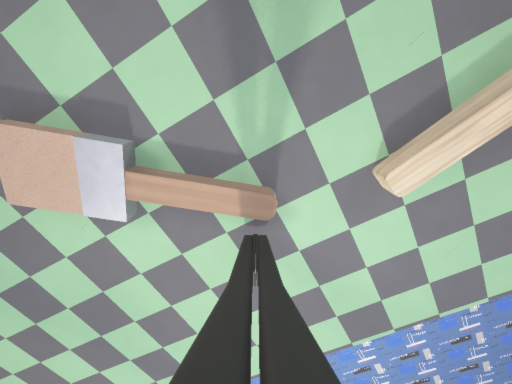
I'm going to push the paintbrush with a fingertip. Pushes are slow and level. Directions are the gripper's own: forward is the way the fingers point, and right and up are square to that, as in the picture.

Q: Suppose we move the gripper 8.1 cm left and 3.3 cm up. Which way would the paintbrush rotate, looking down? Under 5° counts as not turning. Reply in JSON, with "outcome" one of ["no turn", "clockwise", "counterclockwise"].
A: {"outcome": "no turn"}

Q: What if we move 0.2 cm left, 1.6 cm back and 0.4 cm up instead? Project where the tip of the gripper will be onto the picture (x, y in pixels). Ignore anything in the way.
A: (252, 250)
